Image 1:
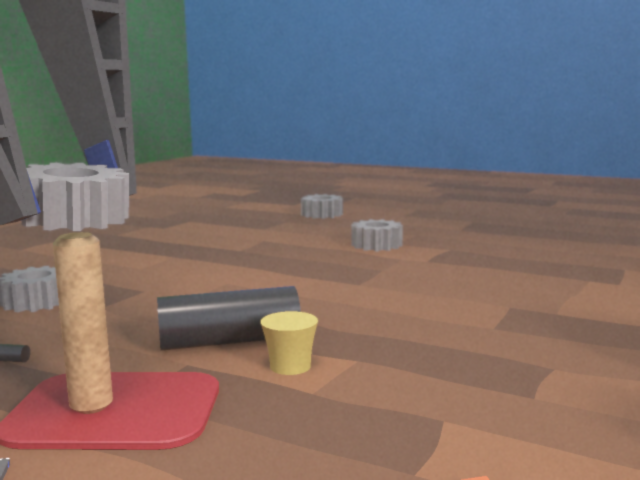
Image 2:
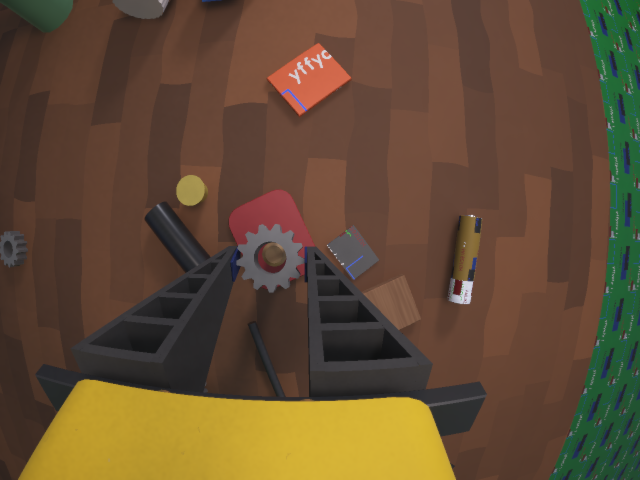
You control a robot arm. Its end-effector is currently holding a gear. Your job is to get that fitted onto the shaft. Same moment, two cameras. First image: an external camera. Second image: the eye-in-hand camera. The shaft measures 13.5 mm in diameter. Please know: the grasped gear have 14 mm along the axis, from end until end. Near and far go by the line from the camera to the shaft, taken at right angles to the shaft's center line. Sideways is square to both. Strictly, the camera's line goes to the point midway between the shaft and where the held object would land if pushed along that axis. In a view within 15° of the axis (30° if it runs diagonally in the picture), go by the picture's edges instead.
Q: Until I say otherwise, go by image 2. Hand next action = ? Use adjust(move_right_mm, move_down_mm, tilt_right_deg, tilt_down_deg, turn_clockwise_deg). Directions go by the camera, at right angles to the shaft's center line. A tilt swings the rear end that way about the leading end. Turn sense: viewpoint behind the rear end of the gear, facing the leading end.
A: adjust(0.2, -1.1, 0, 6, 0)
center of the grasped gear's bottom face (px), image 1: [71, 216]
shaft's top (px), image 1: [75, 235]
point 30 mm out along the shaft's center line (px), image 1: [66, 136]
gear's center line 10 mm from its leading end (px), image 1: [71, 184]
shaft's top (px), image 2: [274, 254]
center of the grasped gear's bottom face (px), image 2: [272, 257]
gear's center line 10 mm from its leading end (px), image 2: [270, 257]
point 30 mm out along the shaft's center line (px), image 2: [268, 261]
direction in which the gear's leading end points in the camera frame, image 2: [-0.05, 0.07, 1.00]
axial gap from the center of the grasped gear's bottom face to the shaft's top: 0.006 m
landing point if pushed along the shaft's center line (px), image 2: [273, 256]
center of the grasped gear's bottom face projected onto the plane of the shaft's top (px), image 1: [73, 235]
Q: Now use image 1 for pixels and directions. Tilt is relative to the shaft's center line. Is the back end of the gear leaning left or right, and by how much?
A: Right, 4°
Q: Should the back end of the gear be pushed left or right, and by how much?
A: Left, 4°
